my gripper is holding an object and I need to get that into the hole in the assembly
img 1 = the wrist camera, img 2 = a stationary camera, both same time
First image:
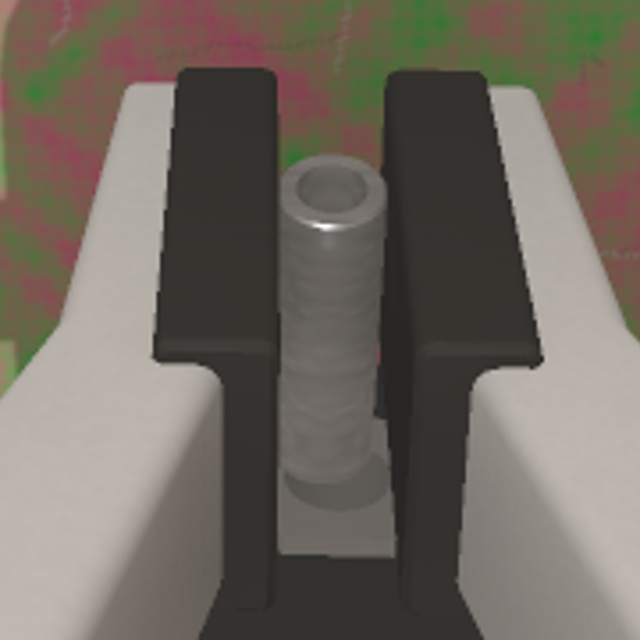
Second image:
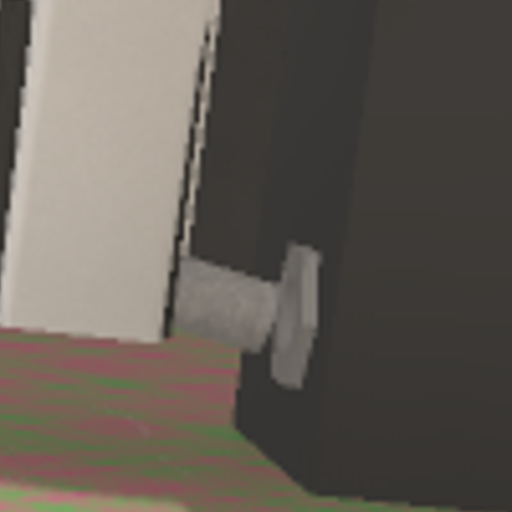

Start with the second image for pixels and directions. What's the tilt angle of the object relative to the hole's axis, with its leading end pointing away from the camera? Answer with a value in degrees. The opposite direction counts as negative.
1

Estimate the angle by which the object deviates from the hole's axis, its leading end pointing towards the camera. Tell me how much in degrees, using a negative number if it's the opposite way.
-1

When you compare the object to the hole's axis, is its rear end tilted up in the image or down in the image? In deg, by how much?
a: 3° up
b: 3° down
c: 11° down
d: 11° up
d

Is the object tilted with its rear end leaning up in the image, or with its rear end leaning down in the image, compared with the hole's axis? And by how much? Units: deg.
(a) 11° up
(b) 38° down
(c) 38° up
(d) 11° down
a

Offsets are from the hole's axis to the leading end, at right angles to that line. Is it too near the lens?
Yes

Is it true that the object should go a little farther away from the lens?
Yes
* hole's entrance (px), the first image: [338, 475]
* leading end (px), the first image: [322, 445]
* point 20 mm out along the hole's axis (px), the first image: [346, 248]
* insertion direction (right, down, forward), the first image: [-0.01, 0.88, 0.47]
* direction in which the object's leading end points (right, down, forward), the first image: [0.00, 0.78, 0.63]
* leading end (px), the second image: [266, 319]
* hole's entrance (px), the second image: [287, 314]
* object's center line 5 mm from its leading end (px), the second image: [220, 304]
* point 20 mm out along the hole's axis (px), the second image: [94, 293]
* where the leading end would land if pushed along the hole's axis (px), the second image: [288, 321]
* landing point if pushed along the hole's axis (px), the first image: [321, 470]

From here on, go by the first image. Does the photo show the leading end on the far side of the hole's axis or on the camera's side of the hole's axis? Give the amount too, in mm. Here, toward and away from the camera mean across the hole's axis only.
0.5 mm to the far side
